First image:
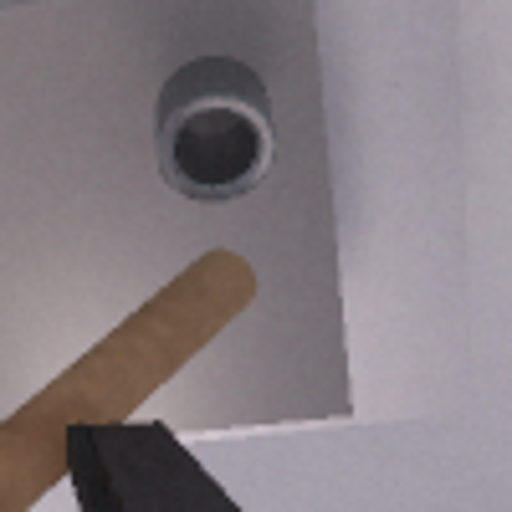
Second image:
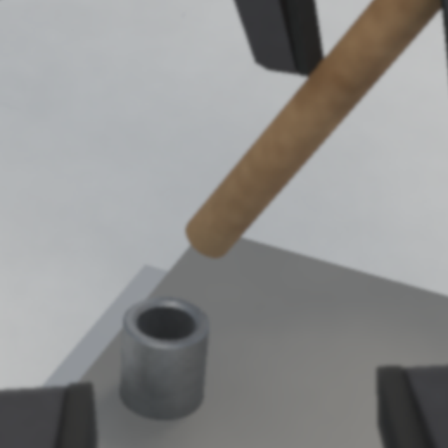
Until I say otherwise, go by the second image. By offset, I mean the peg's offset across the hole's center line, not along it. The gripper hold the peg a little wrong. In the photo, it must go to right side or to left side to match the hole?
Left side

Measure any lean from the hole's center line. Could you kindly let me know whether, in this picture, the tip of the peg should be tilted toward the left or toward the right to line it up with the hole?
The tip should be tilted toward the right.

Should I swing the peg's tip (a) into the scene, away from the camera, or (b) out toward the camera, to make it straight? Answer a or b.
b

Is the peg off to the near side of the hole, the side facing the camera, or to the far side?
far

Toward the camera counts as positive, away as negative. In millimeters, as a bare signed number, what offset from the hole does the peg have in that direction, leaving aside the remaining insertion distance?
-10.8
